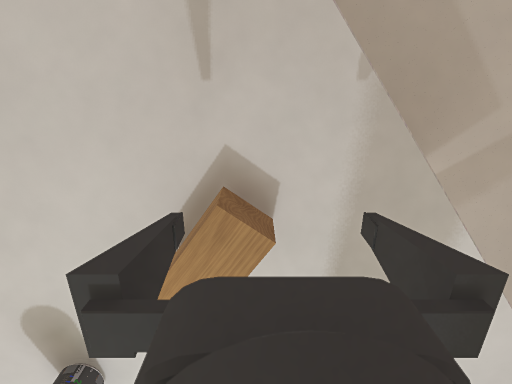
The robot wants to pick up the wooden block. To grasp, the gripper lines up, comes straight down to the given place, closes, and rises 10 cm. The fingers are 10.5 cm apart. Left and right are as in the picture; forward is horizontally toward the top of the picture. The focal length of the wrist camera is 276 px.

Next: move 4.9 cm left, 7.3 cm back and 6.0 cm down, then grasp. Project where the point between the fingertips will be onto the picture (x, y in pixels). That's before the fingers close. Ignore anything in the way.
(211, 266)

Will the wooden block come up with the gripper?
Yes.

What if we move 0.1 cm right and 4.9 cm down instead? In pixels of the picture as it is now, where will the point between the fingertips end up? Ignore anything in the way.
(271, 193)

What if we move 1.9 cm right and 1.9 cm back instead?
(302, 250)
